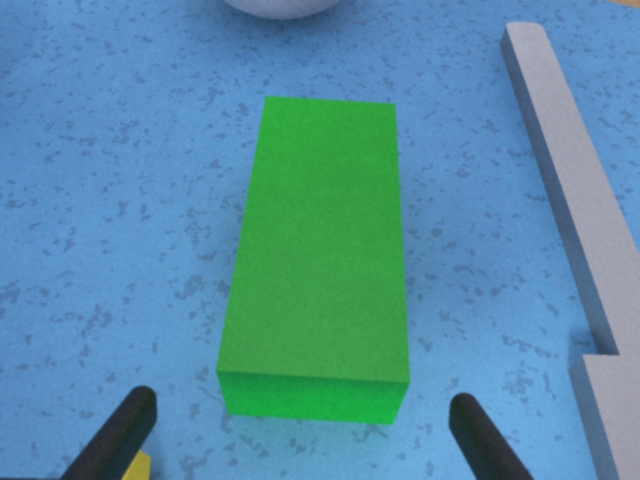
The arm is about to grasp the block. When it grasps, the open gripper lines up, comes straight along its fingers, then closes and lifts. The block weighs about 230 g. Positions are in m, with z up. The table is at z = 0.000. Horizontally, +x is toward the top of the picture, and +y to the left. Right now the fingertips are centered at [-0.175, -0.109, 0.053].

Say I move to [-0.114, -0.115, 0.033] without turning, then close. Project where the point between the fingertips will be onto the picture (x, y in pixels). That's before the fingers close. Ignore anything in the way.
[325, 255]

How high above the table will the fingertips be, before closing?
0.033 m

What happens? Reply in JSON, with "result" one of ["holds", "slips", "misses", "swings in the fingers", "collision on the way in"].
{"result": "holds"}
